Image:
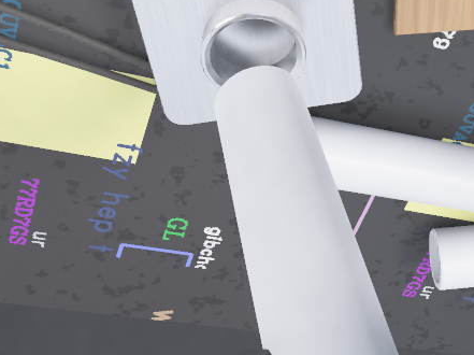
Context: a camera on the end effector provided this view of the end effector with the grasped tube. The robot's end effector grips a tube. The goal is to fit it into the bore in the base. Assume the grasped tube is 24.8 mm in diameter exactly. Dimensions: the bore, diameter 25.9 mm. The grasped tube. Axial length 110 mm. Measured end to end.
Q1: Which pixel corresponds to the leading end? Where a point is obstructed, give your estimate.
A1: (258, 100)
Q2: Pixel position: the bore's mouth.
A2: (253, 58)
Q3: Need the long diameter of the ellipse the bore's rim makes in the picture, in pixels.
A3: 88 px
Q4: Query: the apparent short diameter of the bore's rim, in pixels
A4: 70 px
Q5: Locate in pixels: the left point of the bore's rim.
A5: (209, 58)
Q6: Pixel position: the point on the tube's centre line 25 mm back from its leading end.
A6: (275, 163)
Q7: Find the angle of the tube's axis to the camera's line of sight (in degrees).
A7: 41°
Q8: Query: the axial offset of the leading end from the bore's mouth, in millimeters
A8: 12.8 mm
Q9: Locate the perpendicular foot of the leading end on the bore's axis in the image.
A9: (253, 85)
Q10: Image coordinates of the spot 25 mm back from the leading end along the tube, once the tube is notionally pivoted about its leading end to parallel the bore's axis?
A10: (258, 165)
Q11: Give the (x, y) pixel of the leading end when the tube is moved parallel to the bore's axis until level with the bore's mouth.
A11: (258, 73)
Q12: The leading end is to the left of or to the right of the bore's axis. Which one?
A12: Right
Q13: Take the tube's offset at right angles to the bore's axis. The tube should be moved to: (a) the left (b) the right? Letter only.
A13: a
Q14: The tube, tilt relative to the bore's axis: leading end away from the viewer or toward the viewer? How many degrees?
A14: 0°
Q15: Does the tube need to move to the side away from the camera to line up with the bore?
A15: No
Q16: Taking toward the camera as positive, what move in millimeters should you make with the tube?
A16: 5.6 mm
